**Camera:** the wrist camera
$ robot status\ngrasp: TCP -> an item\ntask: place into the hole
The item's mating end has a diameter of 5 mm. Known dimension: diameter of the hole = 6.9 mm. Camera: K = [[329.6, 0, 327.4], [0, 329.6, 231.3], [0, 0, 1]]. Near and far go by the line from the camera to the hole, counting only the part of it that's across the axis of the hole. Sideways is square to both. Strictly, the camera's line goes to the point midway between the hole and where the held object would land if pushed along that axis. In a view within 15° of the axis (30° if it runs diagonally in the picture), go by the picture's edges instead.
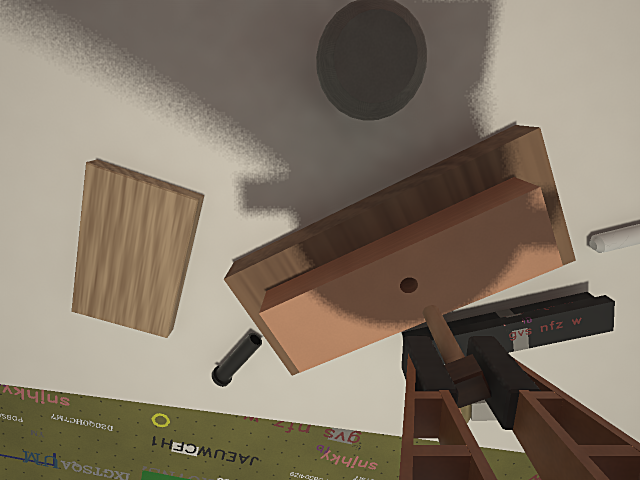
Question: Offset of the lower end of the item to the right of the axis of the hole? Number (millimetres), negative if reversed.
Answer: 3
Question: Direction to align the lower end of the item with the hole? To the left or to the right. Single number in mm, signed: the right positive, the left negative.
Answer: -3
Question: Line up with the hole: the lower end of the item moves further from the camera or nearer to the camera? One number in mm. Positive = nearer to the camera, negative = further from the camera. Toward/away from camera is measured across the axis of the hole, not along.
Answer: -5
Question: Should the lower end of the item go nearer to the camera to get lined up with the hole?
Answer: No
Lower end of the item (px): [430, 312]
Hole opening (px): [408, 285]
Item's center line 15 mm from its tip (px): [447, 346]
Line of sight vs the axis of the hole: 33 degrees
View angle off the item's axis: 38 degrees
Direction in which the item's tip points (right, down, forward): [0.00, -0.36, 0.93]
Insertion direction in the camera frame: [0.00, -0.36, 0.93]
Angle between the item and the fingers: 6 degrees
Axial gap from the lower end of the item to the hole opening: 25 mm
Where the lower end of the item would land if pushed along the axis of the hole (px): [411, 272]
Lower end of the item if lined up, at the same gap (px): [427, 327]
